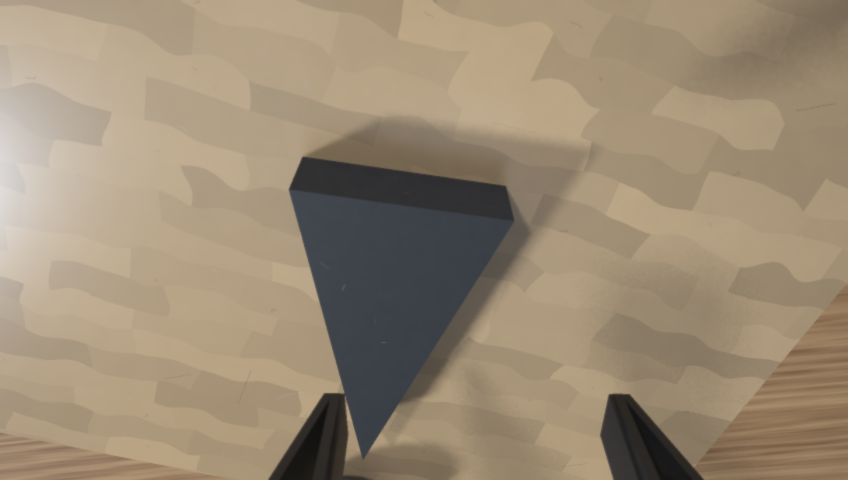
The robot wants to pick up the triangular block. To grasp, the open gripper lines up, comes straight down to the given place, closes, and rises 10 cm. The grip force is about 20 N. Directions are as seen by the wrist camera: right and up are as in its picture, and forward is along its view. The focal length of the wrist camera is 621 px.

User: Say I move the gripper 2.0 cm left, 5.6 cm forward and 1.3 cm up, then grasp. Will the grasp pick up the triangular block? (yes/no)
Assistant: no

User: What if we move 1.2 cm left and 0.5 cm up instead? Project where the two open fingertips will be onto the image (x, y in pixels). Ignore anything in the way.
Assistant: [288, 390] and [546, 391]

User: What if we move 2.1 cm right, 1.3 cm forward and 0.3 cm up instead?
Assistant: [444, 383] and [677, 384]

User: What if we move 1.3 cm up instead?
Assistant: [346, 349] and [604, 350]

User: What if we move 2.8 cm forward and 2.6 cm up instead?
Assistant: [360, 281] and [571, 281]

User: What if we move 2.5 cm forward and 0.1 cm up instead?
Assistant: [359, 380] and [574, 380]

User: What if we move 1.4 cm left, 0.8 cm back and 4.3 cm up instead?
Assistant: [267, 204] and [542, 205]
